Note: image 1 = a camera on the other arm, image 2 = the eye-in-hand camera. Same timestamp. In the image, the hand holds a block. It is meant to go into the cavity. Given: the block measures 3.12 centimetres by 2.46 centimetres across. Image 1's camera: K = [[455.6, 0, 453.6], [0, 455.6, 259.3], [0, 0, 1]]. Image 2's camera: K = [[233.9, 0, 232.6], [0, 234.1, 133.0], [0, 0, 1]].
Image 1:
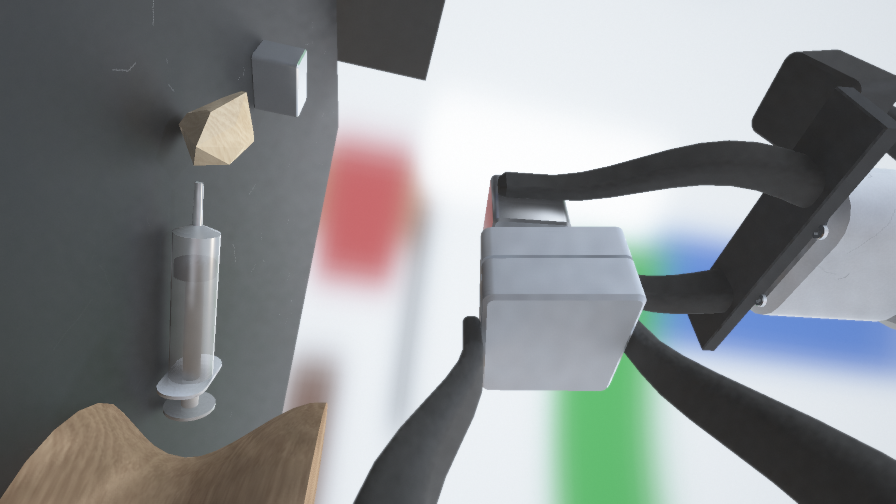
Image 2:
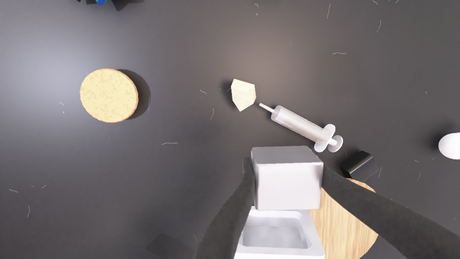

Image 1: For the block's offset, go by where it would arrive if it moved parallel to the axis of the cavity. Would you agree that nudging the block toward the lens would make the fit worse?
No
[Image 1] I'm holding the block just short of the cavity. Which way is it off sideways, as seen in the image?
Left.
